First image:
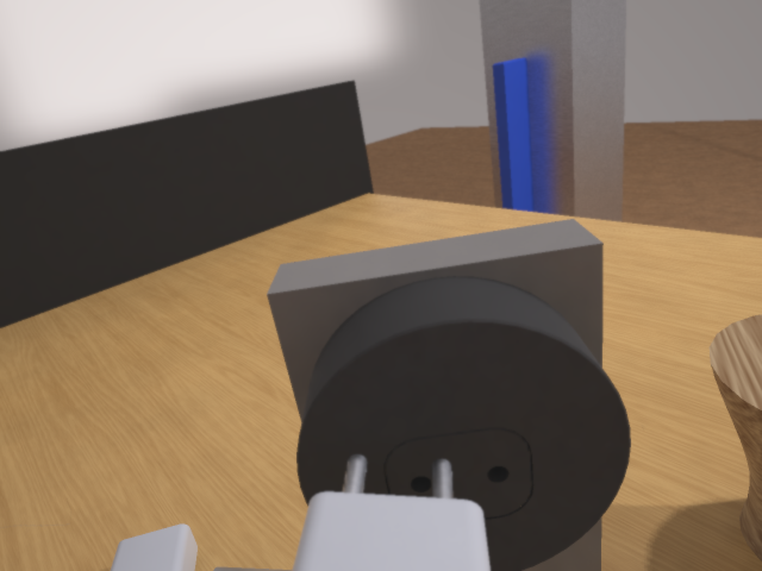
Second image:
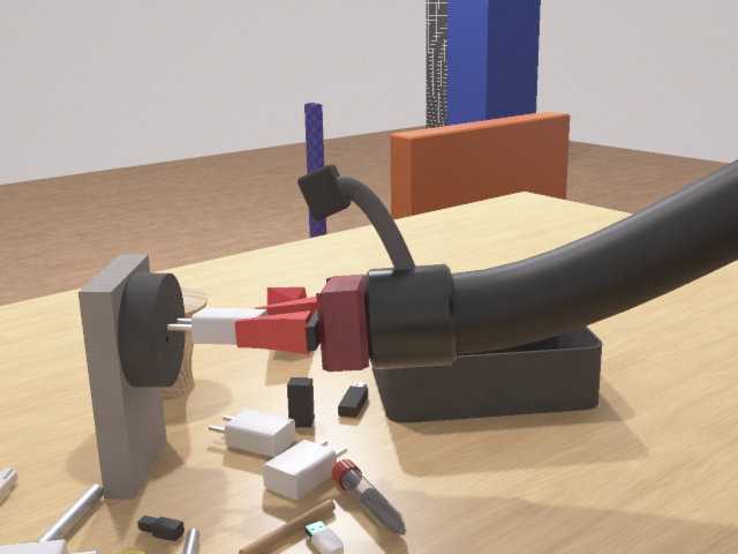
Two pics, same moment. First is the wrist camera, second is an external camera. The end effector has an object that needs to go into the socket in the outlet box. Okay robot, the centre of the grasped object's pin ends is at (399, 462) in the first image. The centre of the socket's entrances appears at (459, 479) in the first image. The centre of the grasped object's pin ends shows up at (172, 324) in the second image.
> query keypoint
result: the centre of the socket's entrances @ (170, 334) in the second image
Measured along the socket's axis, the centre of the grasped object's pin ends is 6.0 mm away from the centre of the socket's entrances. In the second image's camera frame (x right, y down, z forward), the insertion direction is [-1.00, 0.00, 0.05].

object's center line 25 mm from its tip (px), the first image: (393, 559)
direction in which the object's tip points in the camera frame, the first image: [0.08, -0.41, 0.91]
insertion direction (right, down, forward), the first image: [-0.01, -0.40, 0.92]
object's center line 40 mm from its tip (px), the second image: (228, 326)
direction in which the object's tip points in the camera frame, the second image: [-0.99, -0.02, 0.13]
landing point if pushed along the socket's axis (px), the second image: (164, 324)
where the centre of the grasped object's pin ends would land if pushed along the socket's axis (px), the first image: (398, 444)
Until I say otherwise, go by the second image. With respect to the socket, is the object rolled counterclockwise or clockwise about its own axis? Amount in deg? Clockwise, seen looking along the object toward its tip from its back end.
clockwise, 9 degrees
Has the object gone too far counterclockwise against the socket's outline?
No
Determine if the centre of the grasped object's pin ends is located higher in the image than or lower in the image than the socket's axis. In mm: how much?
higher, 7 mm
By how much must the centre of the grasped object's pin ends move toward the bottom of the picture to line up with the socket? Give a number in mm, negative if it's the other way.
+7
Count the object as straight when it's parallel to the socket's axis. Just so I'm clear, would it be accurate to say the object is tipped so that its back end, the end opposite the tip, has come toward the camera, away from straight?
Yes
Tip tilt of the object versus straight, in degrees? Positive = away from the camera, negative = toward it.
+5°
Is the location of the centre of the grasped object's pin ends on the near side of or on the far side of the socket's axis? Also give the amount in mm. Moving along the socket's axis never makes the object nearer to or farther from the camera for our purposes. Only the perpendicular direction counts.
near side, 17 mm
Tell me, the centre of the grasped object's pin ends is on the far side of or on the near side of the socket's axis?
near side
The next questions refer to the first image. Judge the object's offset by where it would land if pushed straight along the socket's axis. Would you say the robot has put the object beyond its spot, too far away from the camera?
No
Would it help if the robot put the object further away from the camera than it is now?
Yes
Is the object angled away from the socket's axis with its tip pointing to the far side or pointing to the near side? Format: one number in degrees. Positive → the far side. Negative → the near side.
0
